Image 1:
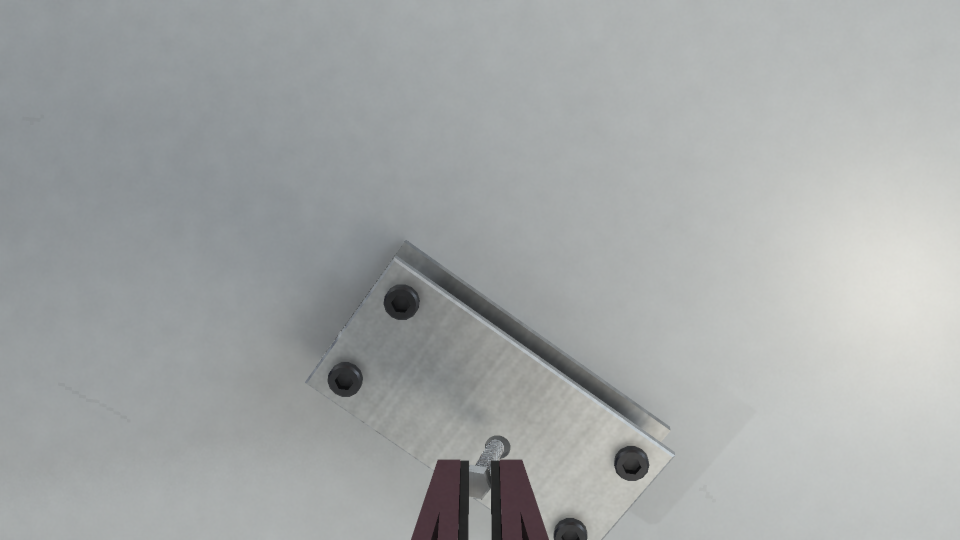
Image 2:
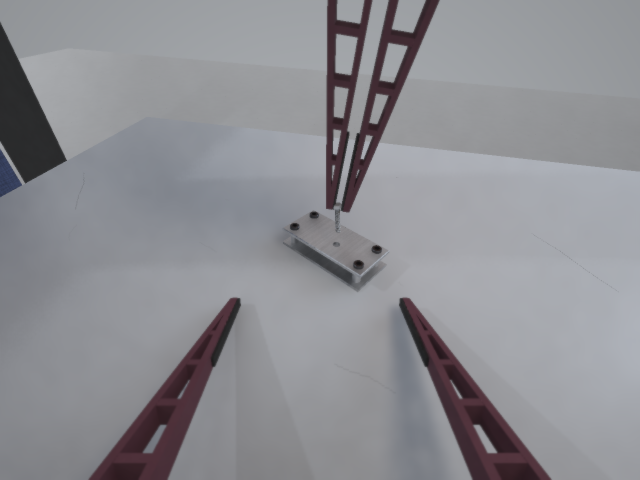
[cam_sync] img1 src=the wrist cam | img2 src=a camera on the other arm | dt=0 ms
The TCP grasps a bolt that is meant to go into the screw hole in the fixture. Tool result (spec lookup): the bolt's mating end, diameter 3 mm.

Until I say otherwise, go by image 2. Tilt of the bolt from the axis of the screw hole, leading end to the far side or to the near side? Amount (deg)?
near side, 6°
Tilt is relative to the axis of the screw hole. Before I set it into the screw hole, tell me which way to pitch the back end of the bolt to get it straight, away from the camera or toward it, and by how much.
Toward the camera by 6°
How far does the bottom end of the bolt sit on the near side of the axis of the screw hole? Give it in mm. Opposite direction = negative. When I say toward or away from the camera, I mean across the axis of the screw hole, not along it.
-3
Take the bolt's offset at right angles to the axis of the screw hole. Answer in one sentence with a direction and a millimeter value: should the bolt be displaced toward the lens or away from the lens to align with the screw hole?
It should be displaced 3 mm toward the lens.
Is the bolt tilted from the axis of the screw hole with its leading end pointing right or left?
right
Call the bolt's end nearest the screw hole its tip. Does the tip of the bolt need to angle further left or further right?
Further left
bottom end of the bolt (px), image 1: (495, 447)
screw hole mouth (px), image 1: (497, 447)
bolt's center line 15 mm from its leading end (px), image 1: (478, 478)
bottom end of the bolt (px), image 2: (338, 231)
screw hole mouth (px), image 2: (336, 244)
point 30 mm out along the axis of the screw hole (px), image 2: (340, 201)
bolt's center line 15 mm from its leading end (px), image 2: (337, 208)
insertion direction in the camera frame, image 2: [-0.04, 0.78, 0.63]
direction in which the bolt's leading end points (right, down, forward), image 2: [0.06, 0.84, 0.54]
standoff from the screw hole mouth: 7 mm
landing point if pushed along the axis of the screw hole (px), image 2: (337, 241)
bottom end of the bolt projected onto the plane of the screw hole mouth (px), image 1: (498, 430)
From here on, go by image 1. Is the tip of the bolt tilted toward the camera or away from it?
away
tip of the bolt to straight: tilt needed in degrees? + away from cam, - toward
-5°
